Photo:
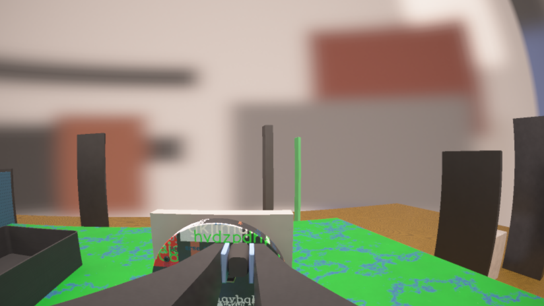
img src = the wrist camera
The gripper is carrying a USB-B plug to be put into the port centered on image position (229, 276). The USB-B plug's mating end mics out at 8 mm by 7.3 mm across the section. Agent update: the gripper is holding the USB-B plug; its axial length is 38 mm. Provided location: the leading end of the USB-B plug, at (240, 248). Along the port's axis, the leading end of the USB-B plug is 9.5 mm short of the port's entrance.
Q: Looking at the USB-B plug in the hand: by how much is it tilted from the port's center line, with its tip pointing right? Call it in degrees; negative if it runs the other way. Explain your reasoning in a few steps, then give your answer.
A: Tip at (240, 248)
30 mm back along its center line: (238, 262)
If it were straight, that would be at (237, 266)
The difference has a component of 0.4 px right
At about 1.9 px/mm, that's 0.4 / 1.9 = 0.2 mm
Its back end leans asin(0.2 / 30) = 0° that way
Answer: 0
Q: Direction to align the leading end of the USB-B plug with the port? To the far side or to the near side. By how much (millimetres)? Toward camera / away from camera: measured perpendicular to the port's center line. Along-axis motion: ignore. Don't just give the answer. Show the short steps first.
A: Tip at (240, 248), port at (229, 276)
Gap along the axis ≈ 9.5 mm
Pushed straight in, it lands at (241, 243)
Its miss has a component of 35.0 px to the near side
Scale that way ≈ 1.32 px/mm
Offset = 35.0 / 1.32 = 26.5 mm
Answer: 26.5 mm to the far side
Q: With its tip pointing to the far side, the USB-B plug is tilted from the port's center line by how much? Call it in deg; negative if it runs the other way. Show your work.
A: Tip at (240, 248)
30 mm back along its center line: (238, 262)
If it were straight, that would be at (237, 266)
The difference has a component of 4.3 px to the near side
At about 1.72 px/mm, that's 4.3 / 1.72 = 2.5 mm
Its back end leans asin(2.5 / 30) = 5° that way, so its tip points to the far side
Answer: 5
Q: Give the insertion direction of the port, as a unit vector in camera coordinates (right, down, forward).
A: [0.03, -0.06, 1.00]
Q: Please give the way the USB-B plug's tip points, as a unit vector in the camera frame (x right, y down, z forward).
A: [0.00, 0.02, 1.00]
